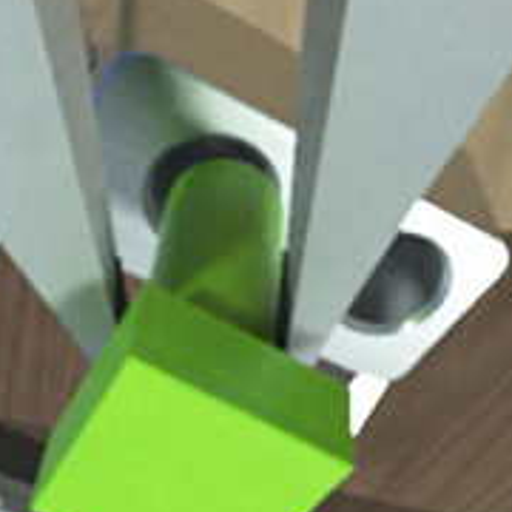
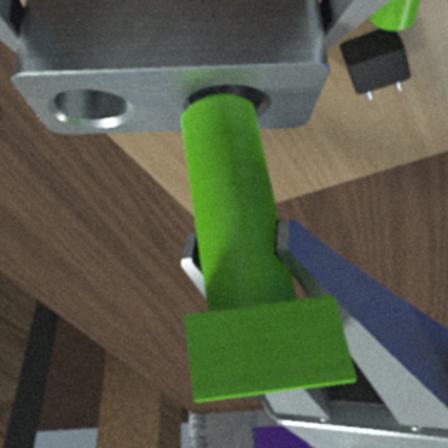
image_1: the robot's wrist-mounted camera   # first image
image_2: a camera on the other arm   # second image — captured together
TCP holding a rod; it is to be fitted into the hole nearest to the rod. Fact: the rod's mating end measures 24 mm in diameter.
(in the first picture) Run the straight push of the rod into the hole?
No. Swing the rod's rear end 7° right and 3° away from the camera, pivoting on its tip. Move the rod 2.8 mm left and 2.1 mm towards the camera. Then slide it straight in.
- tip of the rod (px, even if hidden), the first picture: (225, 210)
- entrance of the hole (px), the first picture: (211, 198)
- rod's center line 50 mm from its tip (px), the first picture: (202, 365)
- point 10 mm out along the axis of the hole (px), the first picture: (213, 227)
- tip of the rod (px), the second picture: (216, 109)
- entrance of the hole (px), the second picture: (226, 105)
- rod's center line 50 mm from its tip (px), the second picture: (245, 266)
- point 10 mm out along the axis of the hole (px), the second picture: (228, 133)
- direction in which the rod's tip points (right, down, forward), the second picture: [-0.12, -0.88, 0.45]
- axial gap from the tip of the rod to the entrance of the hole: 1.4 mm
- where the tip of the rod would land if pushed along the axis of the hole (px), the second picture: (216, 105)
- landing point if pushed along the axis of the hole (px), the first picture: (225, 206)
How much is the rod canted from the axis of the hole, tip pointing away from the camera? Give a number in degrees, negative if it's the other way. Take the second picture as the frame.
1
